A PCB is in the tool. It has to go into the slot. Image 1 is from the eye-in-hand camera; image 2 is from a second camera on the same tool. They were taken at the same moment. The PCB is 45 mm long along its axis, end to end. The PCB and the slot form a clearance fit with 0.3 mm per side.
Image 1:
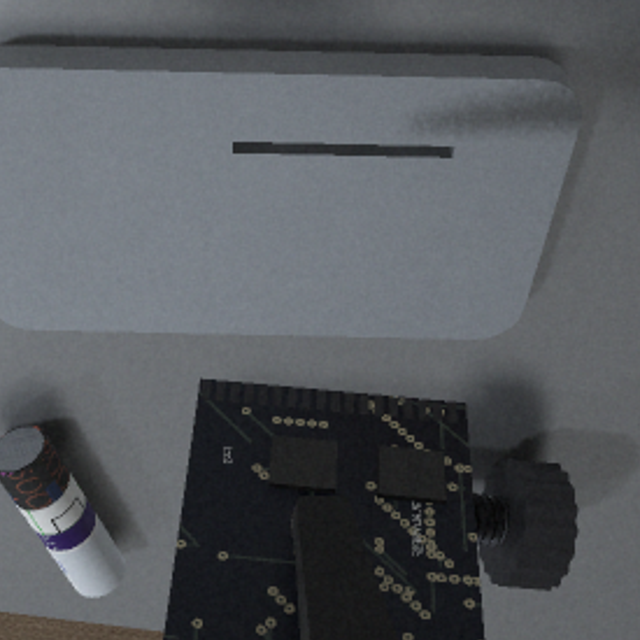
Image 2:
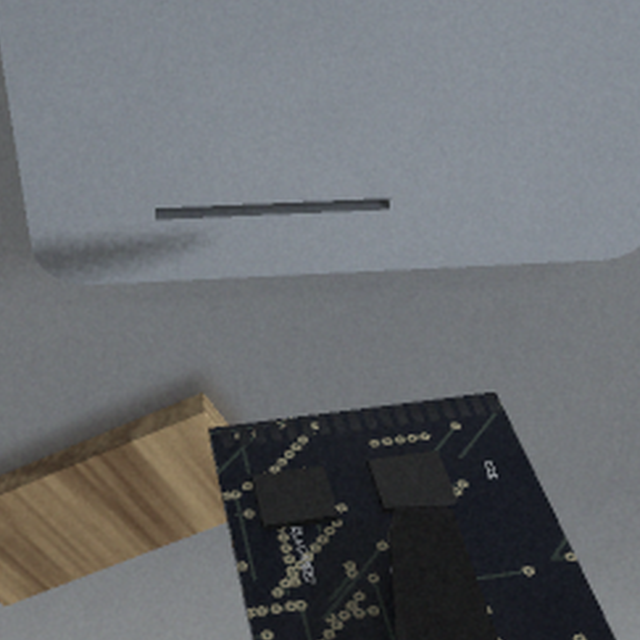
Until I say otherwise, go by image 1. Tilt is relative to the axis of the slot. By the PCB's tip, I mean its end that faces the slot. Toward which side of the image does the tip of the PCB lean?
Right
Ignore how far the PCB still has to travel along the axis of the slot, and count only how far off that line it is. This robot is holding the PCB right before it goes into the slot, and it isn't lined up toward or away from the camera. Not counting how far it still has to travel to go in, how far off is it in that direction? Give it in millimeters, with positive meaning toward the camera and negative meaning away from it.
-5 mm
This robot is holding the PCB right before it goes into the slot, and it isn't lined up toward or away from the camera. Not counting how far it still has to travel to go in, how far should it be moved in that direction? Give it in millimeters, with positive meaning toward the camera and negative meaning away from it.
+5 mm
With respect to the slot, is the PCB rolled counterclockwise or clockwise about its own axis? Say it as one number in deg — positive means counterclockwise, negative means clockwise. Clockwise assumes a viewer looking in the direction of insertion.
0
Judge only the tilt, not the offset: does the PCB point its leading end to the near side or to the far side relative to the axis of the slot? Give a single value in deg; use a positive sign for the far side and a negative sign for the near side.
-2
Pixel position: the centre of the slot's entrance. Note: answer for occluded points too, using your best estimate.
(343, 149)
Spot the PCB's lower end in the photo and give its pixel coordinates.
(331, 393)
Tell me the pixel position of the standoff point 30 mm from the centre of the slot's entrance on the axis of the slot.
(360, 260)
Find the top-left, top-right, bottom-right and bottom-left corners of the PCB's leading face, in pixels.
(200, 377), (465, 401), (463, 409), (200, 384)
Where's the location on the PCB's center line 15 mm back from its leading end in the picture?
(328, 479)
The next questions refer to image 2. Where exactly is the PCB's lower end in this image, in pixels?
(353, 413)
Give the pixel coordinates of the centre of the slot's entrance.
(273, 209)
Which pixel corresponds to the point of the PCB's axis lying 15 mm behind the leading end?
(384, 500)
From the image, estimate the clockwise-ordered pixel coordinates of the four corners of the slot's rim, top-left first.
(154, 208), (390, 198), (389, 209), (155, 220)
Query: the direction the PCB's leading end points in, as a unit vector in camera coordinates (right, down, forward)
[-0.19, -0.64, 0.74]
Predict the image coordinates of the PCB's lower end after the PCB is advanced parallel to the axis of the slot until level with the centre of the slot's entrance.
(308, 173)
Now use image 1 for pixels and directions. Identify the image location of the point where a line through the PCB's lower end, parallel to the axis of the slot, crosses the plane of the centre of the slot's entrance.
(308, 182)
